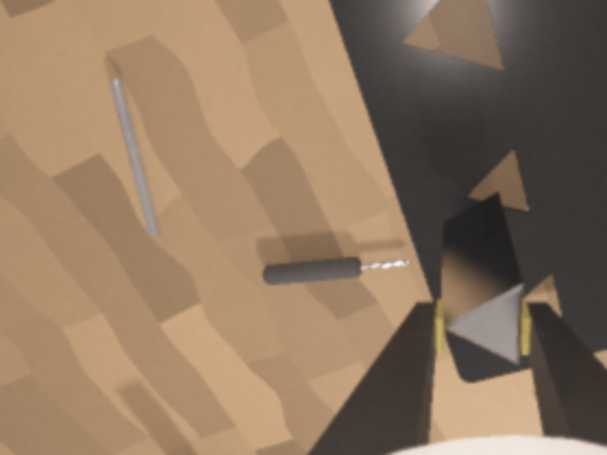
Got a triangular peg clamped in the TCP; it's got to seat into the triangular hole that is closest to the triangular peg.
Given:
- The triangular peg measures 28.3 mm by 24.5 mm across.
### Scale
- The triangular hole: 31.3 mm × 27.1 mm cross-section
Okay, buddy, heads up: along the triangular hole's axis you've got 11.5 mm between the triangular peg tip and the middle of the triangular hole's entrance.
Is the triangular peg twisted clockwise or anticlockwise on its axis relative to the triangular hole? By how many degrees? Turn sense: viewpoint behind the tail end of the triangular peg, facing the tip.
16° clockwise
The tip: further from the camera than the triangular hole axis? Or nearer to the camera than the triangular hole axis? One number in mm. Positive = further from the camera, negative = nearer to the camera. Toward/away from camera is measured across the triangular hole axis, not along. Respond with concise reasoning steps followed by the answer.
Tip at [479, 220], triangular hole at [503, 187]
Gap along the axis ≈ 11.5 mm
Pushed straight in, it lands at [478, 212]
Its miss has a component of 19.0 px further from the camera
Scale that way ≈ 2.08 px/mm
Offset = 19.0 / 2.08 = 9.1 mm
=> 9.1
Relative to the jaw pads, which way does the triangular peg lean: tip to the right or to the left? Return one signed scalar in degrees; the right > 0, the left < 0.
-1
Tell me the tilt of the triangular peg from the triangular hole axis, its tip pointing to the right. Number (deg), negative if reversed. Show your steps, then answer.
Tip at [479, 220]
50 mm back along its center line: [485, 263]
If it were straight, that would be at [485, 263]
The difference has a component of 0.2 px to the right
At about 2.65 px/mm, that's 0.2 / 2.65 = 0.1 mm
Its tail end leans asin(0.1 / 50) = 0° that way
=> 0
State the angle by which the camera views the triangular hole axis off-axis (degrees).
16
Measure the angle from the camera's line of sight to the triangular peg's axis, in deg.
19
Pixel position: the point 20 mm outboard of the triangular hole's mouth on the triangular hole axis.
[506, 200]
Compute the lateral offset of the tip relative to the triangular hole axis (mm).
16.4
